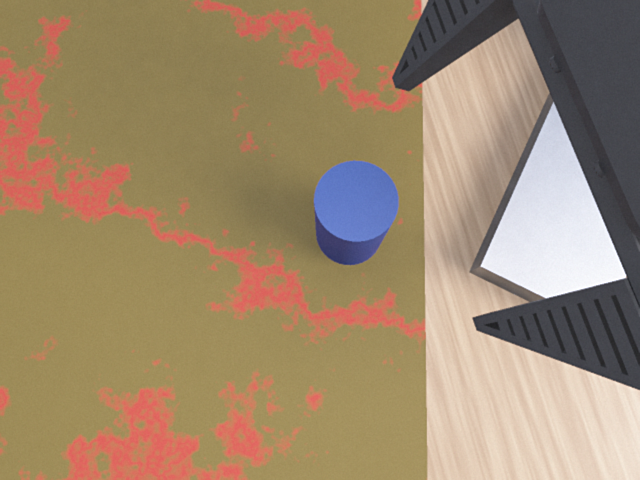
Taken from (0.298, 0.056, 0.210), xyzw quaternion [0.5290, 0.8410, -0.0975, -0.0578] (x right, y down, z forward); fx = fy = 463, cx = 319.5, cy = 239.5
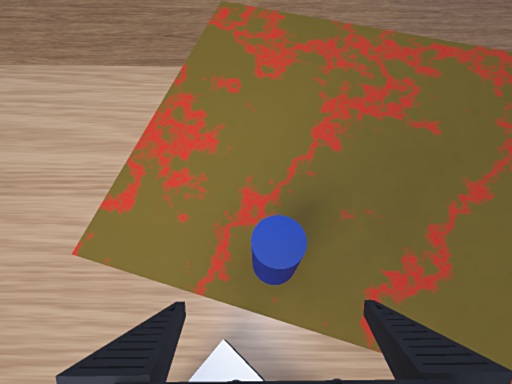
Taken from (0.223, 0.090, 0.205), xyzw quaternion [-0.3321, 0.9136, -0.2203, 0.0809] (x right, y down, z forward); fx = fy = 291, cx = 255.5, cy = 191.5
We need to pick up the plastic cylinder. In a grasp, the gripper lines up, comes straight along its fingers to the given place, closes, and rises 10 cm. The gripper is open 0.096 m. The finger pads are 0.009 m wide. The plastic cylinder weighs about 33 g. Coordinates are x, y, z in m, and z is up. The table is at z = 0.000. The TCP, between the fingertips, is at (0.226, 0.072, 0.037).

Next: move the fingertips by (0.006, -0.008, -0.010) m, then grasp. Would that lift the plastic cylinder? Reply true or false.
false
